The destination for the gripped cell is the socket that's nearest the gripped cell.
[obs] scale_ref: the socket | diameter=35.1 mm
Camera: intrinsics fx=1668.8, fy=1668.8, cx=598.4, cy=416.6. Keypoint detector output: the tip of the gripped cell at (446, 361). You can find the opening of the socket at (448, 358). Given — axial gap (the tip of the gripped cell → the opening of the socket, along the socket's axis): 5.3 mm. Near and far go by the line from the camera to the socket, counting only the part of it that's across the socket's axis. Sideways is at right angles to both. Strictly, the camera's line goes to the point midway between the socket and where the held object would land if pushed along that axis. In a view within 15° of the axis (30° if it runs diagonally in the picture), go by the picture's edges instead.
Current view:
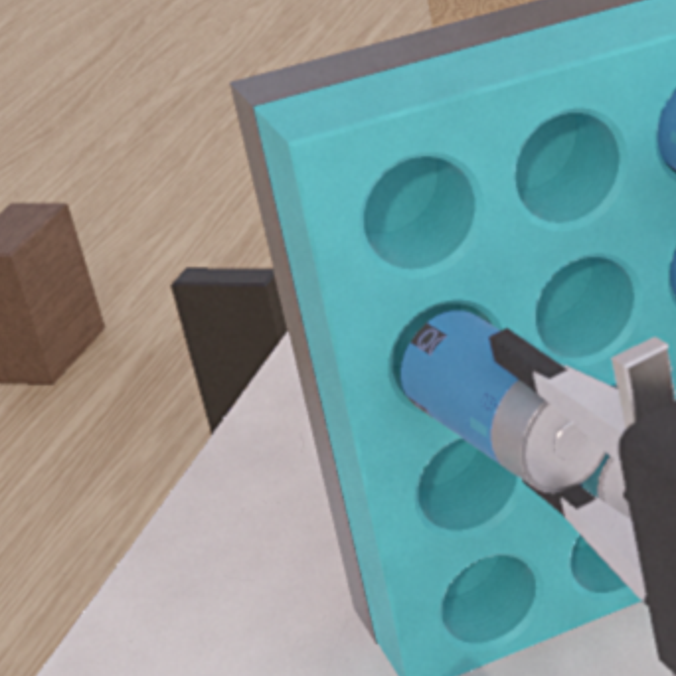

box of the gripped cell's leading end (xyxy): [401, 310, 490, 411]
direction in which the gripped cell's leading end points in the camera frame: [-0.62, -0.38, 0.69]
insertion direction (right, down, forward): [-0.45, -0.44, 0.78]
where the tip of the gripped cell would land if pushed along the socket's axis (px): (440, 354)
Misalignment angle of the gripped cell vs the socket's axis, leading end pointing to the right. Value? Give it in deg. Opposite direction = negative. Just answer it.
-10
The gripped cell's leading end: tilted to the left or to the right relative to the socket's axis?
left
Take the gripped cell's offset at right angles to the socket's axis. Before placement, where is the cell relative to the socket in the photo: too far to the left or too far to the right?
It's too far to the left.
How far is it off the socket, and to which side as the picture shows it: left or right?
1 mm to the left
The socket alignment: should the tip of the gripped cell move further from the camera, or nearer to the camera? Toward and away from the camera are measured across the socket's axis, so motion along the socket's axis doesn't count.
further
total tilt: 12°
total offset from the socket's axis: 3 mm
